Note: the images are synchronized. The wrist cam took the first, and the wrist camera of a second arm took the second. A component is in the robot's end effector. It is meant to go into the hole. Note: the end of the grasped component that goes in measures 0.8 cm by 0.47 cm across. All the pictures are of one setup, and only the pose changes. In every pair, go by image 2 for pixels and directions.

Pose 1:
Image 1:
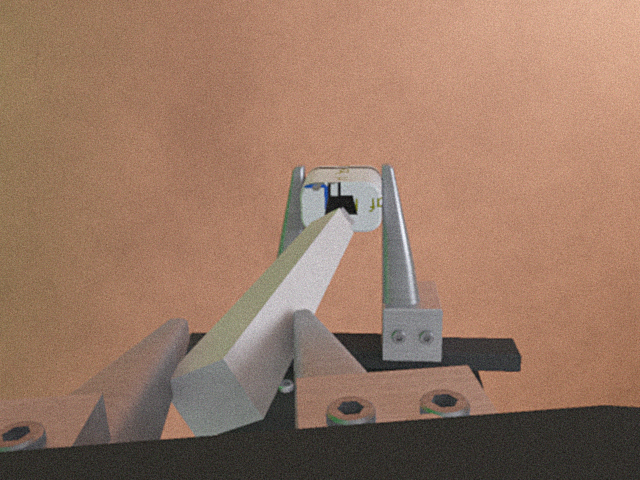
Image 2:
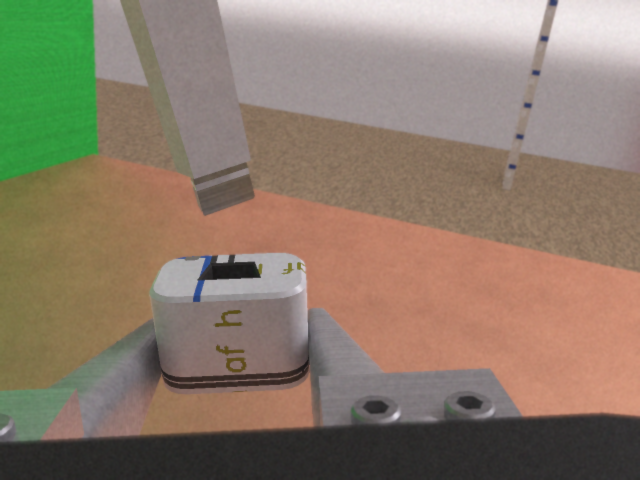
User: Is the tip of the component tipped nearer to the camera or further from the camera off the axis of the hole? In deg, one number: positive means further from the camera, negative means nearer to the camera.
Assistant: -3
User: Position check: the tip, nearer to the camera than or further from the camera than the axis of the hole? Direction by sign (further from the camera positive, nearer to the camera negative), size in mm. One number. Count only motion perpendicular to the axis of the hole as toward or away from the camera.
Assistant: 0.0
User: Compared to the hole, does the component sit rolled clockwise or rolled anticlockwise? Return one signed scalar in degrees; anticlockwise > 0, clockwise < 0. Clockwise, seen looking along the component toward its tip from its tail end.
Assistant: 29
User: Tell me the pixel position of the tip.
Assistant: (223, 204)

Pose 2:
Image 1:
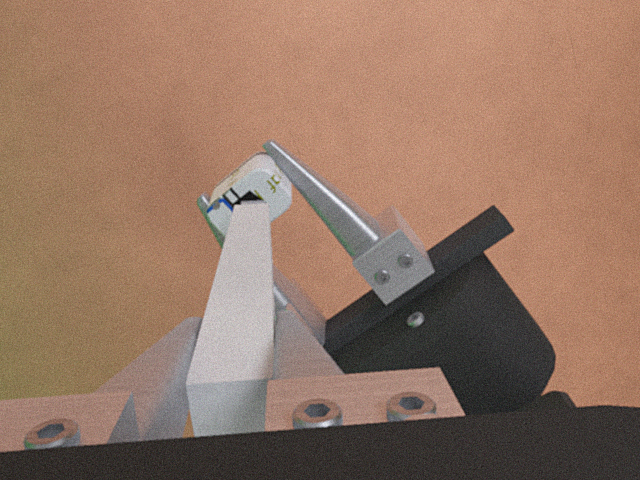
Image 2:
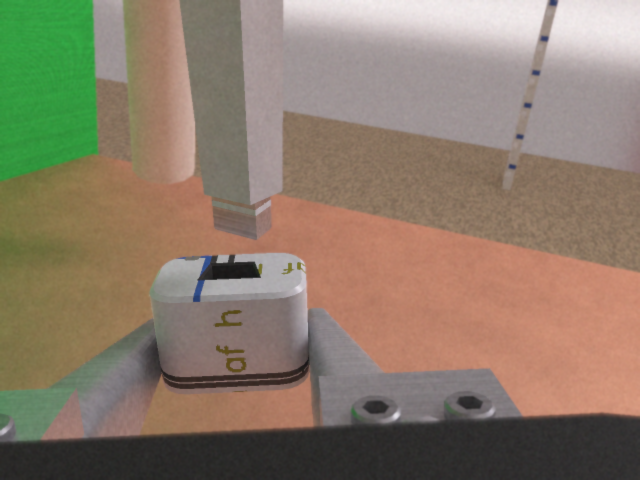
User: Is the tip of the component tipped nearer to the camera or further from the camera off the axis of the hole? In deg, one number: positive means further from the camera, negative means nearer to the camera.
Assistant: 0
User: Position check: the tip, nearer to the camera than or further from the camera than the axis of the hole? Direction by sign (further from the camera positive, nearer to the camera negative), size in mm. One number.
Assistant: -0.4
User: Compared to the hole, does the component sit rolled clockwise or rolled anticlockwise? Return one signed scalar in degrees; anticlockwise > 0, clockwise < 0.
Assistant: -36
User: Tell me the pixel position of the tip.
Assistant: (245, 229)

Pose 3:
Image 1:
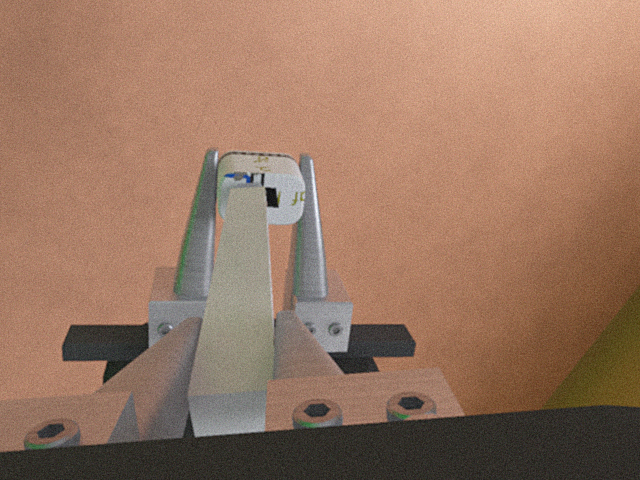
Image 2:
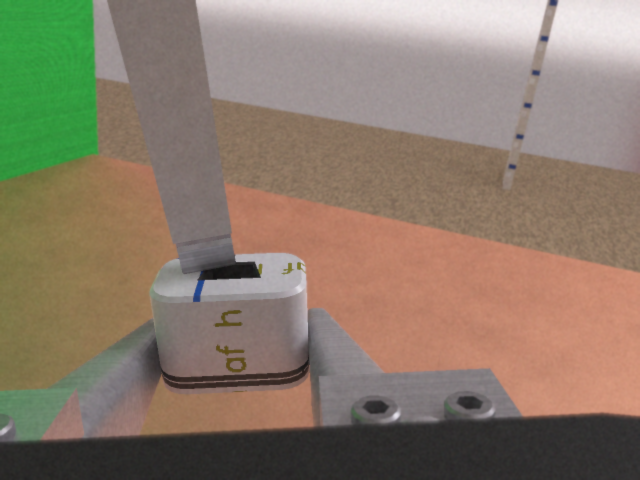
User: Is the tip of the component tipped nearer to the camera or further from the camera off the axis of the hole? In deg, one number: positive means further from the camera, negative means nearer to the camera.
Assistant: 1
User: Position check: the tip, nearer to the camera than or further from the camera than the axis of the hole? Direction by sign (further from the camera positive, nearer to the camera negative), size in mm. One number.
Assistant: 2.3
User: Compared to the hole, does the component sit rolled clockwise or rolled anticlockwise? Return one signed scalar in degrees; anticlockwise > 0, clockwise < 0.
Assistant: 9
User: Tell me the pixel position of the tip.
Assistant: (209, 263)

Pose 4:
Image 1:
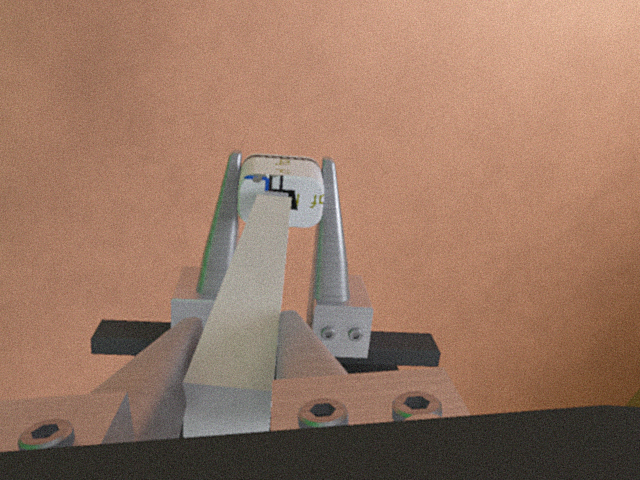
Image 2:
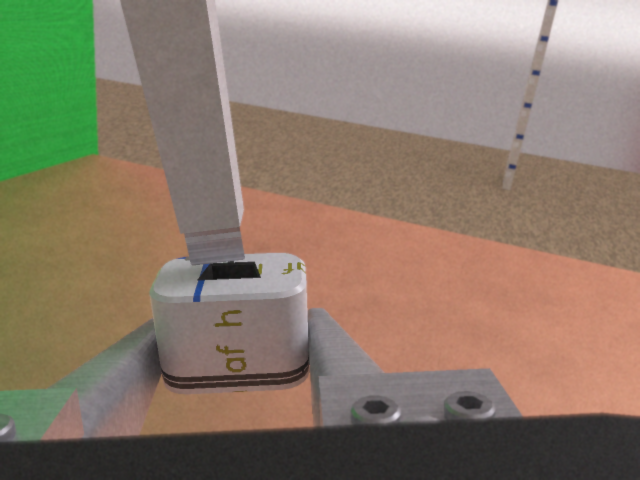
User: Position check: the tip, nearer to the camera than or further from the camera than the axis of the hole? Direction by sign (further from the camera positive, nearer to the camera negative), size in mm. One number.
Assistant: 0.8
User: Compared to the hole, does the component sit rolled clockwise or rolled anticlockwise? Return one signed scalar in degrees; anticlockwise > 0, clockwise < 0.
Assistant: 0
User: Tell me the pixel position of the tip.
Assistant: (220, 256)

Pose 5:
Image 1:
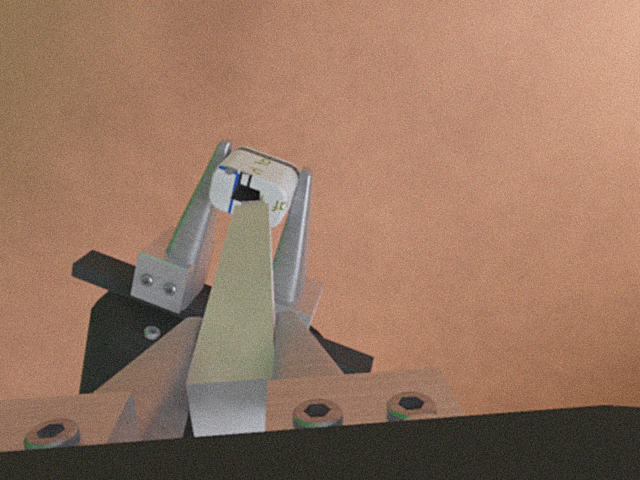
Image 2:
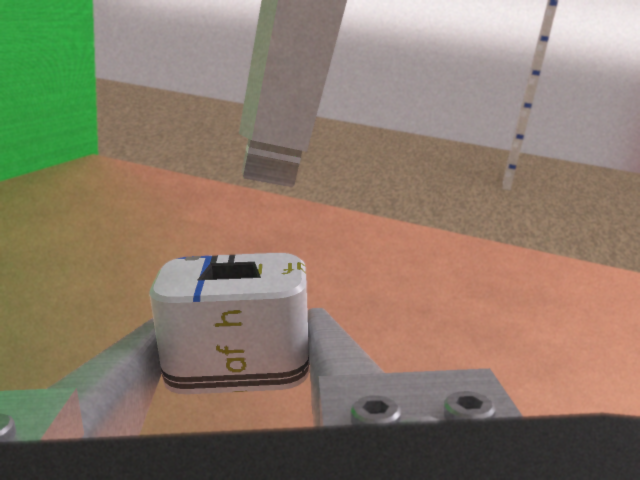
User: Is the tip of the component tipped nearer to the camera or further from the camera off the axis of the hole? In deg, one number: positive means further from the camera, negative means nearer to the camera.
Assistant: -8
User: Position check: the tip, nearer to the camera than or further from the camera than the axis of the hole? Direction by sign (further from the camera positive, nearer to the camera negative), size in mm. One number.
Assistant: 3.8
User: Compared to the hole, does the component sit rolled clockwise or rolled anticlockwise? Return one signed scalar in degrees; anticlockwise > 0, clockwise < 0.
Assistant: 19
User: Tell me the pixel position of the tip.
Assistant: (264, 180)
